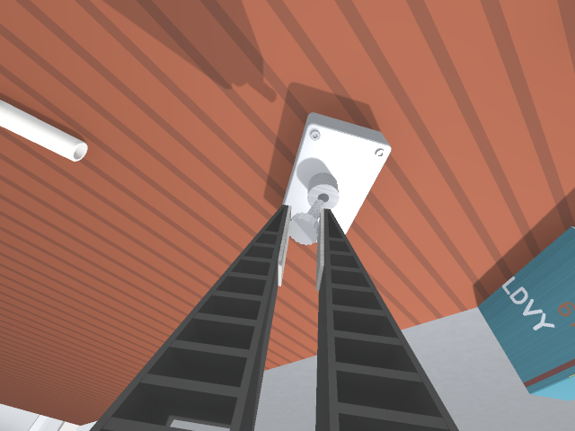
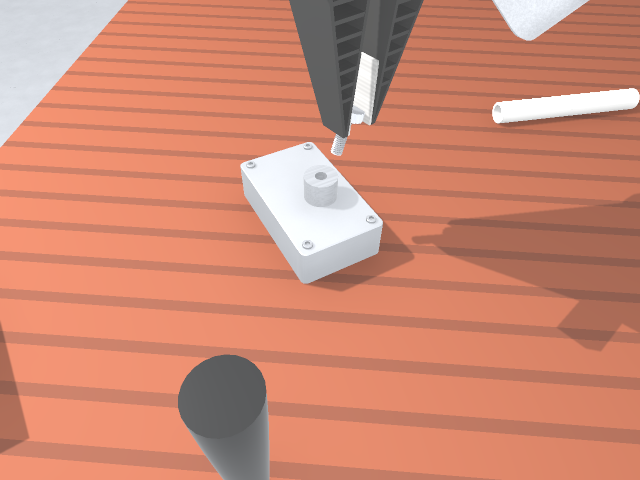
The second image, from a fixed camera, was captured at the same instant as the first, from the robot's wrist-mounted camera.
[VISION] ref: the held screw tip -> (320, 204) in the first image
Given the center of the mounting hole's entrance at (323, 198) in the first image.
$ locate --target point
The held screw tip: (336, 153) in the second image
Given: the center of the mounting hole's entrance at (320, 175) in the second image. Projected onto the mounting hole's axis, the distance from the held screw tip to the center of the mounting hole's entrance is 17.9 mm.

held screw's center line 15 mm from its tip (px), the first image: (309, 221)
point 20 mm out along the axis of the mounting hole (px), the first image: (324, 219)
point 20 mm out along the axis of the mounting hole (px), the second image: (321, 144)
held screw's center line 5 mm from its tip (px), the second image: (339, 143)
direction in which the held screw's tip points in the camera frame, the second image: [-0.27, 0.80, 0.53]
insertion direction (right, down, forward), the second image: [-0.02, 0.67, 0.74]
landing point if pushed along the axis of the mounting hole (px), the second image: (334, 180)
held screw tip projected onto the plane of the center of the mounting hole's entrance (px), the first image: (319, 186)

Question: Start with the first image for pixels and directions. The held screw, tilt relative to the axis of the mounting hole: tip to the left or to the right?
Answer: right

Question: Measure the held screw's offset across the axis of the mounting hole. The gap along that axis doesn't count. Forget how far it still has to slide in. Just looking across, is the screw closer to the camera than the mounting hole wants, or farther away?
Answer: closer

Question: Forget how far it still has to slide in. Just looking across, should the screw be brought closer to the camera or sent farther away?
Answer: farther away
